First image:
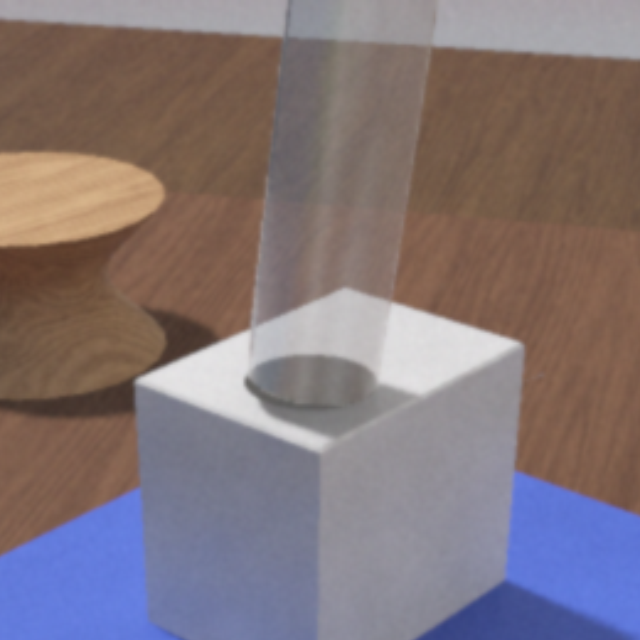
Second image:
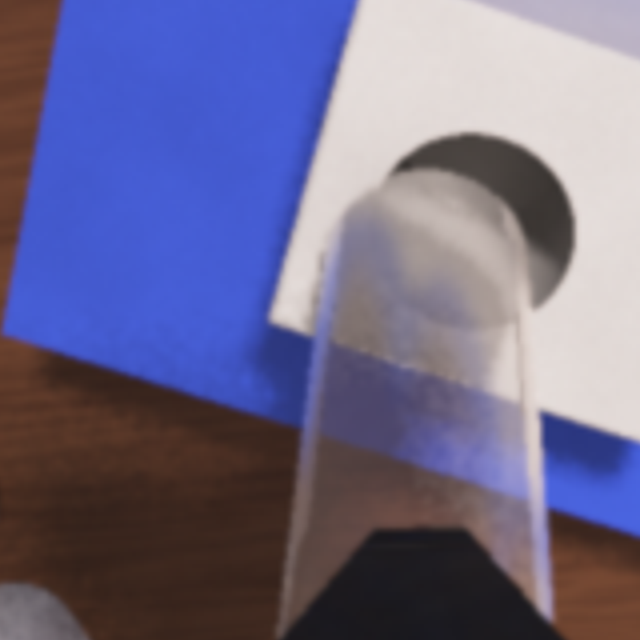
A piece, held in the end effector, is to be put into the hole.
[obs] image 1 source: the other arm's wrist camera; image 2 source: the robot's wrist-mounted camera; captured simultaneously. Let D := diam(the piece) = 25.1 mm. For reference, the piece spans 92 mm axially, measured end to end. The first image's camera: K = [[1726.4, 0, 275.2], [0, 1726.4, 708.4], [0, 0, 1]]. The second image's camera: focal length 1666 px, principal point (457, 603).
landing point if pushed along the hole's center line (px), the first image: (311, 394)
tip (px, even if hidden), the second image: (426, 260)
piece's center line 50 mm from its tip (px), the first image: (348, 111)
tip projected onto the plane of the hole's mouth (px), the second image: (428, 252)
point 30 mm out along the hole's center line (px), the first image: (312, 228)
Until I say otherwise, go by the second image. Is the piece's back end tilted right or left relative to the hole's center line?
right
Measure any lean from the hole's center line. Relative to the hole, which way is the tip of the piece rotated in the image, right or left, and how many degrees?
Left, 5 degrees
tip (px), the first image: (311, 381)
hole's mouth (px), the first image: (310, 381)
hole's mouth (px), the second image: (472, 234)
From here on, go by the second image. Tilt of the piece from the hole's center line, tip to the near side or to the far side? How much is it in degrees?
near side, 5°
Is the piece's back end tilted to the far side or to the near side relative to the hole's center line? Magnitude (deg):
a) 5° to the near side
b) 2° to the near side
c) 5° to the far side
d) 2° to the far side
c
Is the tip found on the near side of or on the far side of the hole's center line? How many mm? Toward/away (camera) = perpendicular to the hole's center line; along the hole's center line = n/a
far side, 3 mm
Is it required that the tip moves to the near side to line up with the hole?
yes
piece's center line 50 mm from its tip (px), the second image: (420, 497)
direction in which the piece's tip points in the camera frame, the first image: [-0.11, 0.83, 0.55]
